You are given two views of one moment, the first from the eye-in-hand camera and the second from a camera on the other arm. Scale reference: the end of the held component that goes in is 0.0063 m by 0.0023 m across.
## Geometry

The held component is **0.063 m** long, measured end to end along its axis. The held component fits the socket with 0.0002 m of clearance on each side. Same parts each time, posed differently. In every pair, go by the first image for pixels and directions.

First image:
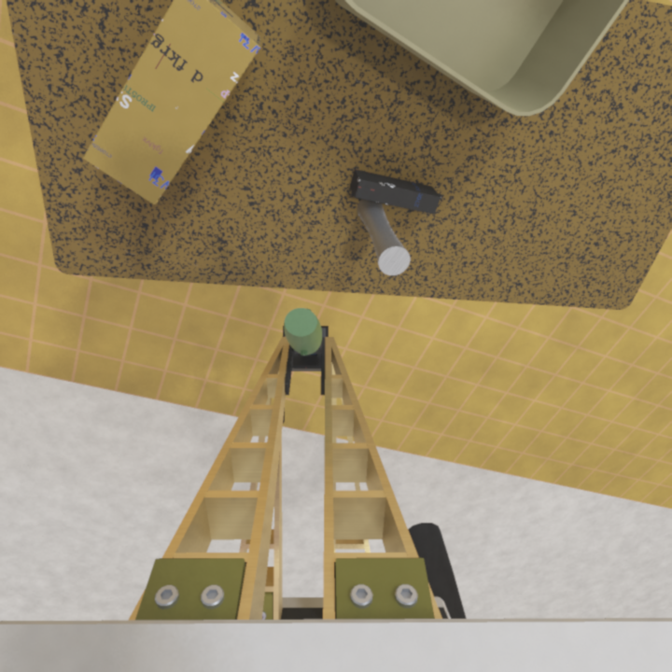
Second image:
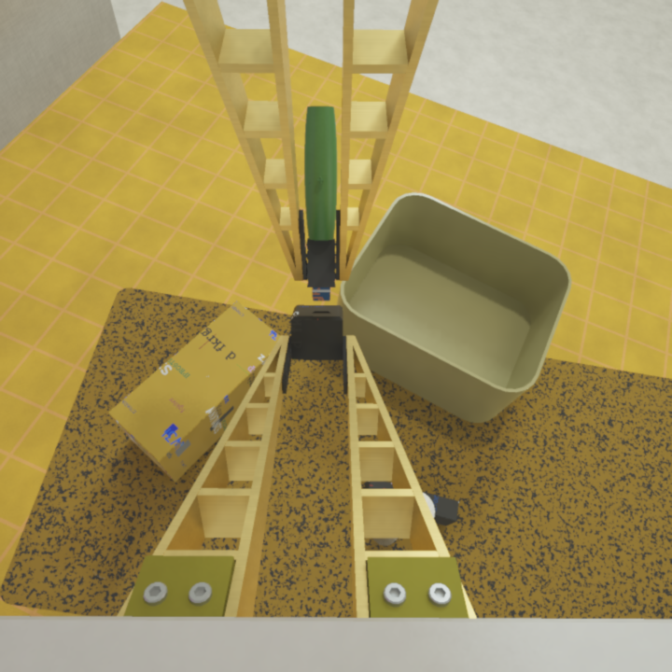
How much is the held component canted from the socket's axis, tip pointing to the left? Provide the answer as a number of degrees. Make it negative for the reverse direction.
0.0

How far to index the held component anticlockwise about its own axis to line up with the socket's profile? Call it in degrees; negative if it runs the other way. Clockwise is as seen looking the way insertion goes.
0.0

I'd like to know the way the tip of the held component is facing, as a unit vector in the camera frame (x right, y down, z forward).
[-0.02, 0.15, 0.99]

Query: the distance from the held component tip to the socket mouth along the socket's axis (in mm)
4.5

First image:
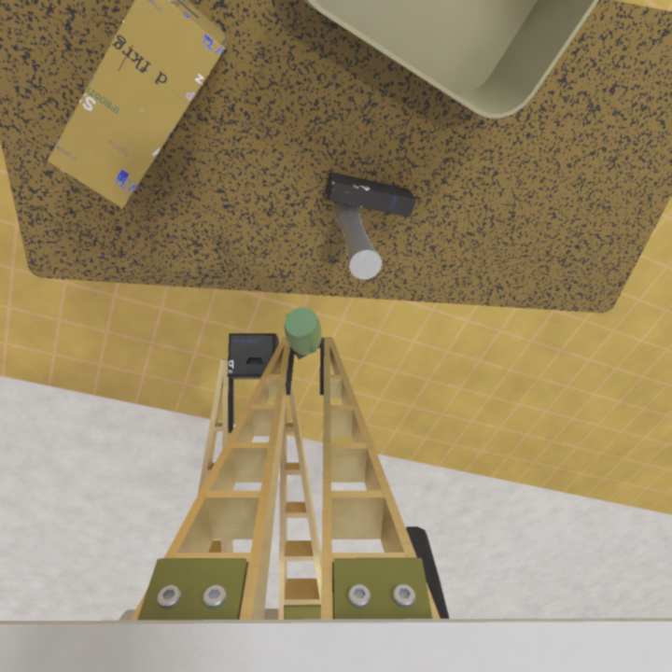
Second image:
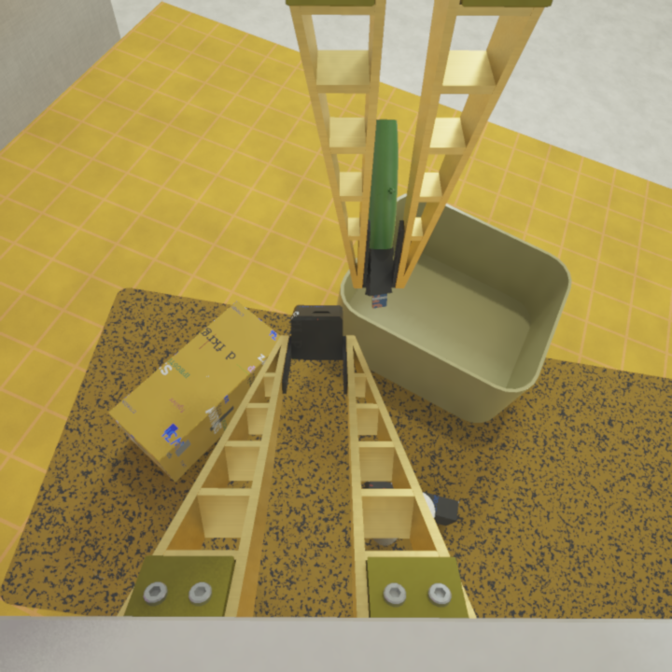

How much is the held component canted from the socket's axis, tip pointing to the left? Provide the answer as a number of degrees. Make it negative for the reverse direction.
0.0

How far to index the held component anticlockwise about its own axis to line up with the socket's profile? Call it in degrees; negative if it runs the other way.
-30.6

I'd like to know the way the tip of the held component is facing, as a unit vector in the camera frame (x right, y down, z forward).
[-0.02, 0.15, 0.99]

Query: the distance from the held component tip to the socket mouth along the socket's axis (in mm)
1.1

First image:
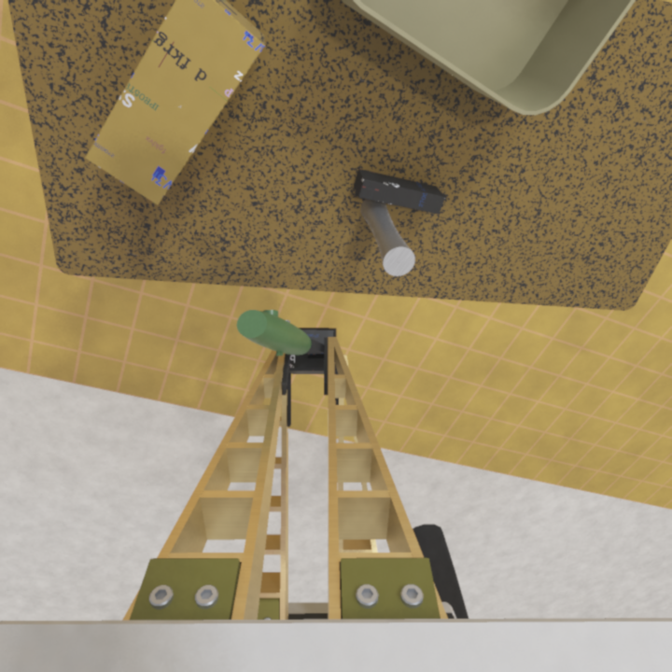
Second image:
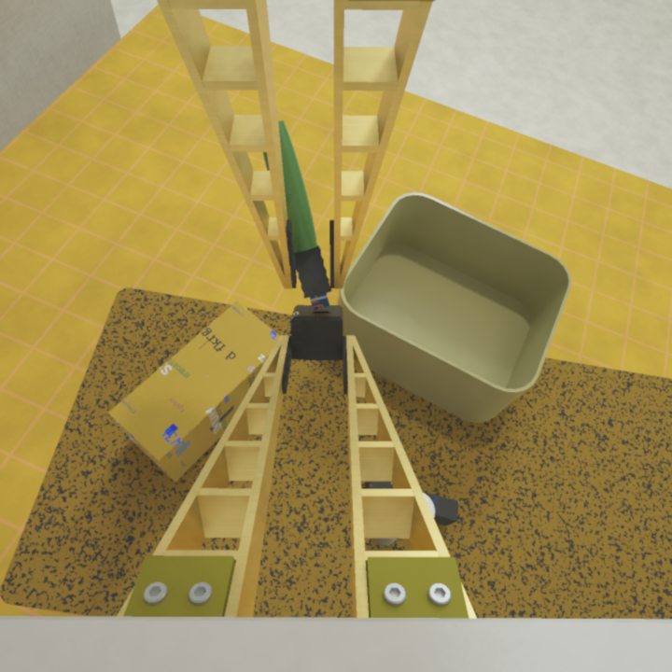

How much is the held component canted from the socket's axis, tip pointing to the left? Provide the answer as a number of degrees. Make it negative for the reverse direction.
-14.7

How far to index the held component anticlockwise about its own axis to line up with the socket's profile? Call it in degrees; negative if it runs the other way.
0.0

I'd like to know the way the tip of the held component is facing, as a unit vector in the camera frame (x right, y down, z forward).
[0.23, 0.14, 0.96]

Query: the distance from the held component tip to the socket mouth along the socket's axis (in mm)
1.6
